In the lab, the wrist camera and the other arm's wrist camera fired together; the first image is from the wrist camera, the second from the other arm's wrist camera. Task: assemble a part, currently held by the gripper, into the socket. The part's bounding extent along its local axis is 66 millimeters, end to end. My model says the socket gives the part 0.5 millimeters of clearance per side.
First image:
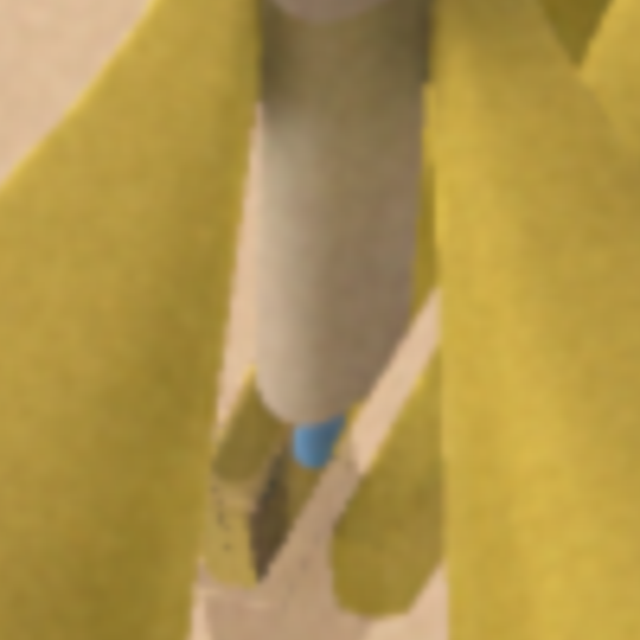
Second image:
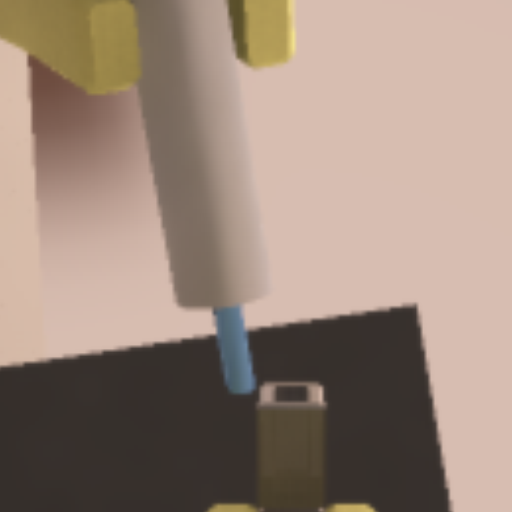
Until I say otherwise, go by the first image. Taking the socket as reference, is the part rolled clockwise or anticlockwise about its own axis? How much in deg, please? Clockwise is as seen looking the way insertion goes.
anticlockwise, 6 degrees
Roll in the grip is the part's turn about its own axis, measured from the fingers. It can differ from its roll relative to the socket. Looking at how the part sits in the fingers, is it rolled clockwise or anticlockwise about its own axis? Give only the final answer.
clockwise
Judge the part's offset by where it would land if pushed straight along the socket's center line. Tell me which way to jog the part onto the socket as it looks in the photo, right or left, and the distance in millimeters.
Left, 4.4 millimeters
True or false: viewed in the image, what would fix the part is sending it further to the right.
False
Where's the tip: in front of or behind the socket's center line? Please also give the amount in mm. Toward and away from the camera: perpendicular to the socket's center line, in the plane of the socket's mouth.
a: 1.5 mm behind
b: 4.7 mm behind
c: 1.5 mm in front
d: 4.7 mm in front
c
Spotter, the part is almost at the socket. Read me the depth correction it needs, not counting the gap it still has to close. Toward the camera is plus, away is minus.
-1.5 mm
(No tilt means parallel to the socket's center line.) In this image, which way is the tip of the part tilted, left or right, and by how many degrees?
Left, 9 degrees
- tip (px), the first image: (329, 415)
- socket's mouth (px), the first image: (259, 422)
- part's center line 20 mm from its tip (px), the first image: (341, 170)
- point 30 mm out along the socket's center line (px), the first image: (180, 41)
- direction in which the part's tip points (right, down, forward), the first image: [-0.02, 0.79, 0.61]
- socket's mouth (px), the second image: (291, 393)
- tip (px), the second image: (239, 384)
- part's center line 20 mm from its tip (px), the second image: (199, 152)
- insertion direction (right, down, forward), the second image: [0.00, 0.97, 0.25]
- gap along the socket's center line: 0.9 mm
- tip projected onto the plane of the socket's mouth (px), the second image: (239, 395)
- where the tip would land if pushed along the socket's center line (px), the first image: (331, 426)
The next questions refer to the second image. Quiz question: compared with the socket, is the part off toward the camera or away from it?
Toward it
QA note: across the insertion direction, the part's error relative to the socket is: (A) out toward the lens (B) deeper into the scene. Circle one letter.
A
